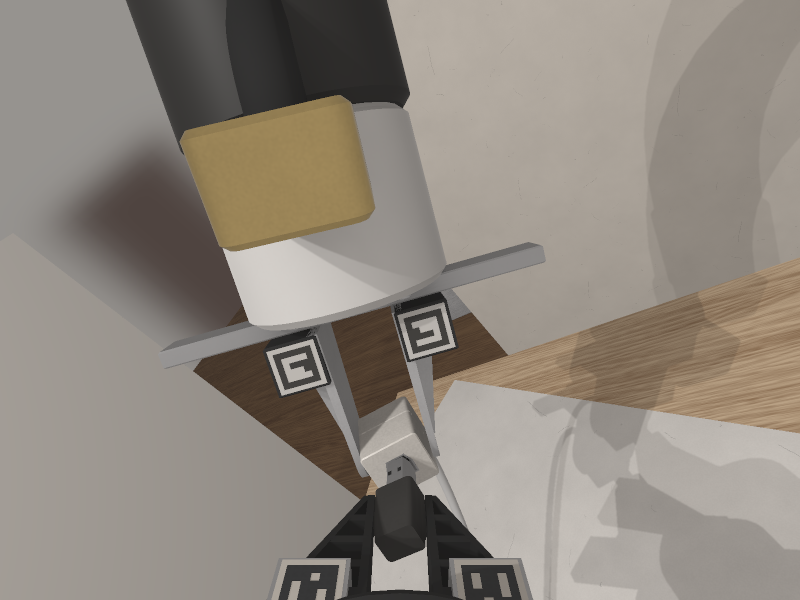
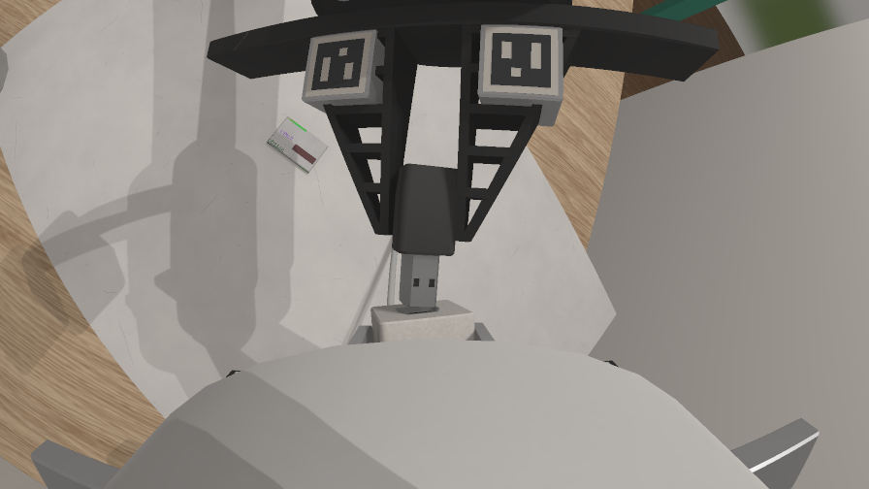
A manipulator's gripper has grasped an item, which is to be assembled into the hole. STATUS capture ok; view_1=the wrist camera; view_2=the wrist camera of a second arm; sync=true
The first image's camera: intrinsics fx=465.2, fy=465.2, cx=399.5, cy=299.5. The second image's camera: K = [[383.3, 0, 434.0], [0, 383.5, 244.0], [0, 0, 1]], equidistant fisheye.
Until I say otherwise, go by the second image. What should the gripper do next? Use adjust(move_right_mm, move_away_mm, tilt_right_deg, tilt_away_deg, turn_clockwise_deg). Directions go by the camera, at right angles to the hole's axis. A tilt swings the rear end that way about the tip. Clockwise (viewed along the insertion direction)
adjust(-0.1, 1.6, -7, 3, 1)
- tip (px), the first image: (400,467)
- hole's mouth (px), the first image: (400,467)
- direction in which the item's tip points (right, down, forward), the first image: [0.00, -0.33, 0.94]
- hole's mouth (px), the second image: (418,309)
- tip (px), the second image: (418,304)
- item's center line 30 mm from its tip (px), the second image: (427,173)
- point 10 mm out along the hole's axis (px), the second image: (415,267)
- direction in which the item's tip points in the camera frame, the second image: [-0.07, 1.00, 0.07]
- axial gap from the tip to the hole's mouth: 0.16 cm
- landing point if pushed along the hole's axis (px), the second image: (419,311)
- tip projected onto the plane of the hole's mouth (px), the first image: (399,464)
